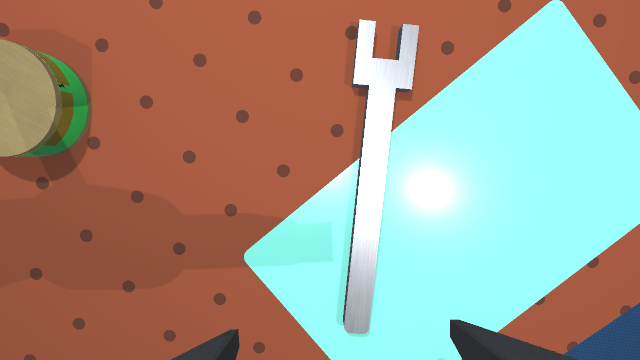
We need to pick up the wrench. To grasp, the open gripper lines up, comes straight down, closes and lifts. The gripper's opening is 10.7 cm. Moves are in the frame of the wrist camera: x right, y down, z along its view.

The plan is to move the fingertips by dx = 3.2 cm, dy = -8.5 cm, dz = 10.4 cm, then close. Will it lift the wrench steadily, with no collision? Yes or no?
Yes

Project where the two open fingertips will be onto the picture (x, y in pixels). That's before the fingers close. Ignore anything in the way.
[309, 173] and [434, 168]

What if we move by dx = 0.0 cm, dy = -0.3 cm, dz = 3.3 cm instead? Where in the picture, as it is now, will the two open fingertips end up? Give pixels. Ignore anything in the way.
[253, 305] and [426, 297]

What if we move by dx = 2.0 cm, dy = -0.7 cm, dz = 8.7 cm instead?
[293, 271] and [427, 265]
